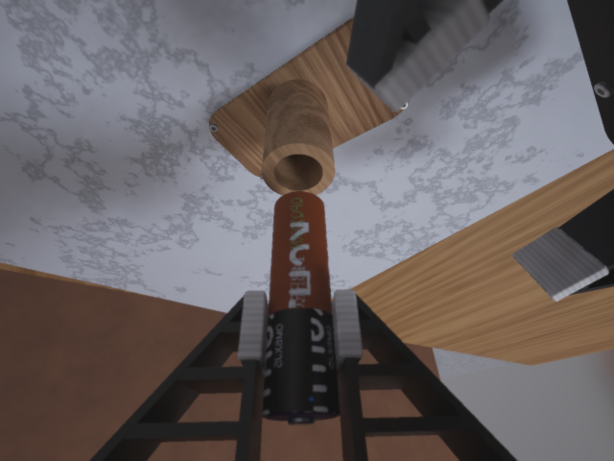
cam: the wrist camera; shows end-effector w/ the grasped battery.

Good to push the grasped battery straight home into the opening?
Yes. It's lined up and straight, so slide it straight in.
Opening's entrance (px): (298, 173)
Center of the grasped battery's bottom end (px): (299, 208)
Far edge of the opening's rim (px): (298, 190)
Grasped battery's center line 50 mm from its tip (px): (300, 351)
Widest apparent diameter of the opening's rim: 49 px
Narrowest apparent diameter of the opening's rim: 36 px
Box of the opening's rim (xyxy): [273, 154, 322, 190]
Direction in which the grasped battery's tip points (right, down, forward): [-0.02, -0.80, 0.60]
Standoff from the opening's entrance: 18.5 mm
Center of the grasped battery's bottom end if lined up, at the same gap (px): (298, 208)
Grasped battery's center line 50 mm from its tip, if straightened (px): (300, 351)
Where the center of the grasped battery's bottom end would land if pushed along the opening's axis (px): (299, 172)
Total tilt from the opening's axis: 0°
